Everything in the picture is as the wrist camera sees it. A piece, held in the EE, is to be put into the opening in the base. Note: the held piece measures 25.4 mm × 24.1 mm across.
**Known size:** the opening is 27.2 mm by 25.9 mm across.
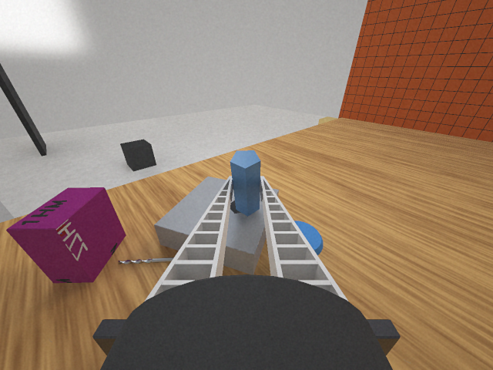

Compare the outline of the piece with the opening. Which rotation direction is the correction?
Clockwise
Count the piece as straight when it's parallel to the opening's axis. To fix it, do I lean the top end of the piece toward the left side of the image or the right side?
Right side
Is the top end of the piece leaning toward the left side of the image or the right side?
Left side
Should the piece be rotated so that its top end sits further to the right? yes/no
yes
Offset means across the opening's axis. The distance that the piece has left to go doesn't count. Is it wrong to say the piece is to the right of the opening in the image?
No
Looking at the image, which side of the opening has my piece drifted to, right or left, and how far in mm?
Right, 9.0 mm
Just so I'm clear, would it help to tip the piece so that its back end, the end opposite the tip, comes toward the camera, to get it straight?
No
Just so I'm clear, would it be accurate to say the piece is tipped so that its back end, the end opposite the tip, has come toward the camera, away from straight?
Yes
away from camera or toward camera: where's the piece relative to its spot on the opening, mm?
toward camera, 5.1 mm
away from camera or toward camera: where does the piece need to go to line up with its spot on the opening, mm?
away from camera, 5.1 mm
